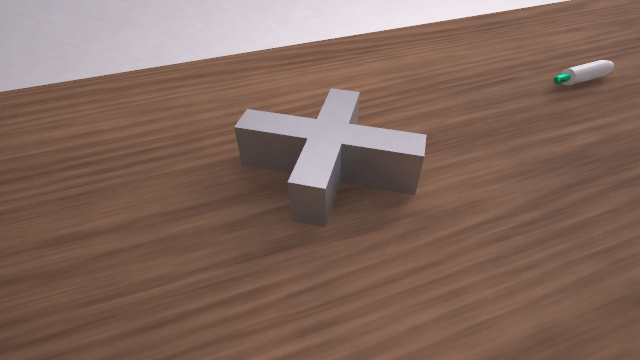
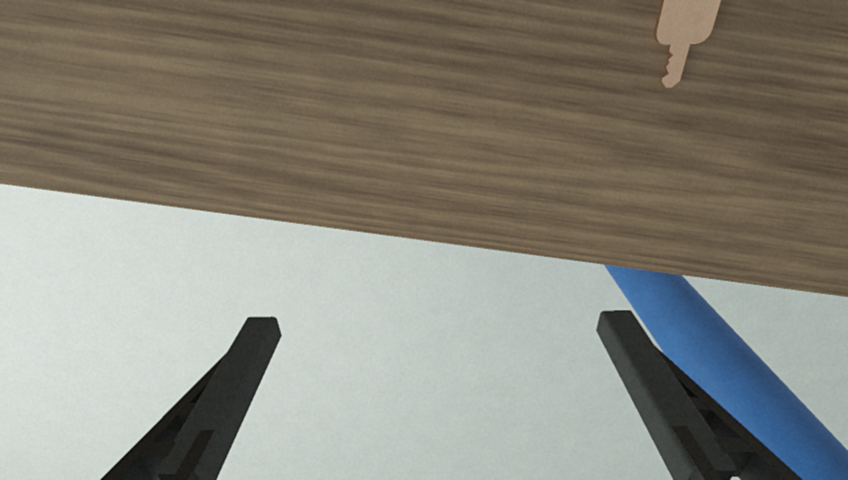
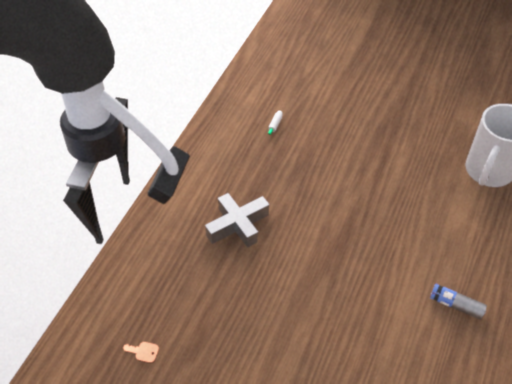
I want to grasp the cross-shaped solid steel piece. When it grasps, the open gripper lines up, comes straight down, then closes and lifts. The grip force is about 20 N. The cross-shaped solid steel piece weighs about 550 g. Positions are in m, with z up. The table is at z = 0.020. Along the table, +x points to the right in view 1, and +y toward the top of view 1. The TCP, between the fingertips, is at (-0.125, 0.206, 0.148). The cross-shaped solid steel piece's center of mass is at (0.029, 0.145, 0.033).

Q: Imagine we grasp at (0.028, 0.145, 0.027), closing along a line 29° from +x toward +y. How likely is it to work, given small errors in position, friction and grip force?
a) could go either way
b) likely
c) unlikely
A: b
